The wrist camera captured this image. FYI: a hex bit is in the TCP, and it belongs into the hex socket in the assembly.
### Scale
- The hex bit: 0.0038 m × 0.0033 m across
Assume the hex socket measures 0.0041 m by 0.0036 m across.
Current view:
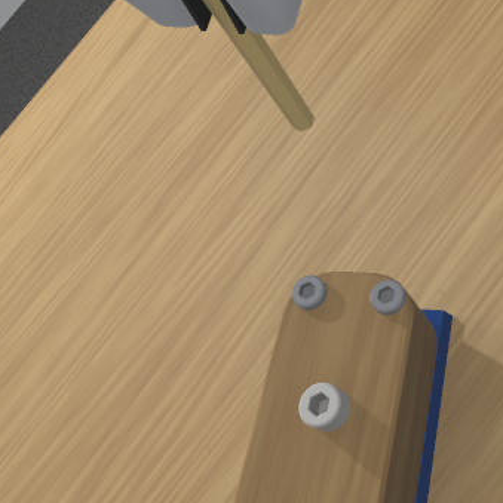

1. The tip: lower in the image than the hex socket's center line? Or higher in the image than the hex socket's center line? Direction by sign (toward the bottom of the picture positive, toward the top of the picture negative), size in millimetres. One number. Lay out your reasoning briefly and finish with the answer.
Tip at (303, 122), hex socket at (318, 404)
Gap along the axis ≈ 32.0 mm
Pushed straight in, it lands at (365, 210)
Its miss has a component of 193.1 px toward the top of the picture
Scale that way ≈ 4.99 px/mm
Offset = 193.1 / 4.99 = 38.7 mm
=> -38.7
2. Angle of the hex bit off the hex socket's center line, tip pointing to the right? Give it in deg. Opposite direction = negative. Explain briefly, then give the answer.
Tip at (303, 122)
20 mm back along its center line: (247, 39)
If it were straight, that would be at (245, 38)
The difference has a component of 2.6 px to the right
At about 7.06 px/mm, that's 2.6 / 7.06 = 0.4 mm
Its tail end leans asin(0.4 / 20) = 1° that way, so its tip points to the left
=> -1
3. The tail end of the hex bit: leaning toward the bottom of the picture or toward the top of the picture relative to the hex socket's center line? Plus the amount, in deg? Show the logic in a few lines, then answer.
Tip at (303, 122)
20 mm back along its center line: (247, 39)
If it were straight, that would be at (245, 38)
The difference has a component of 0.9 px toward the bottom of the picture
At about 5.86 px/mm, that's 0.9 / 5.86 = 0.2 mm
Its tail end leans asin(0.2 / 20) = 1° that way, so its tip points toward the top of the picture
=> down, 1°
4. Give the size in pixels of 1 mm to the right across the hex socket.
5.3
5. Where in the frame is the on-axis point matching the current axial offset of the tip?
(230, 362)
